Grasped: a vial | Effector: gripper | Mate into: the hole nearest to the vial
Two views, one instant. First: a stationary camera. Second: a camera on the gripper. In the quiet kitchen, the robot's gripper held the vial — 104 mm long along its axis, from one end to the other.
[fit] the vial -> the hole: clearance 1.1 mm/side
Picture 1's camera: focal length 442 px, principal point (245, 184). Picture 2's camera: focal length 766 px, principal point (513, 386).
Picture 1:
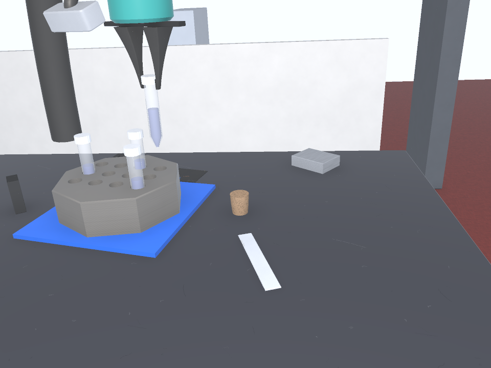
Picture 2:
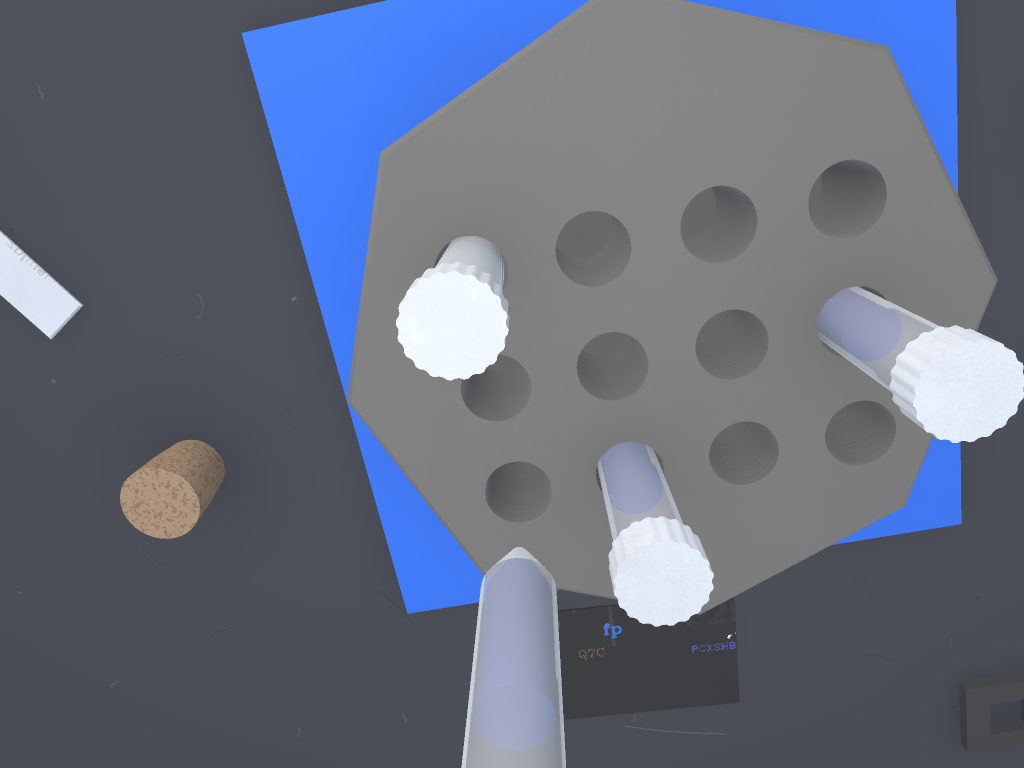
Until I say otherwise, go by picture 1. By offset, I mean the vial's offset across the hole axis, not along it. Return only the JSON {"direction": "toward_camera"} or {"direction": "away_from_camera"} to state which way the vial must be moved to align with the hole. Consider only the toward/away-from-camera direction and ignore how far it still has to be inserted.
{"direction": "toward_camera"}
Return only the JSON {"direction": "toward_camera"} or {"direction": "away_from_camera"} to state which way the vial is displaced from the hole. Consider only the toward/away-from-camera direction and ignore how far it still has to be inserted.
{"direction": "away_from_camera"}
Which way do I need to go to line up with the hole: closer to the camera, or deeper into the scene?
Closer to the camera.
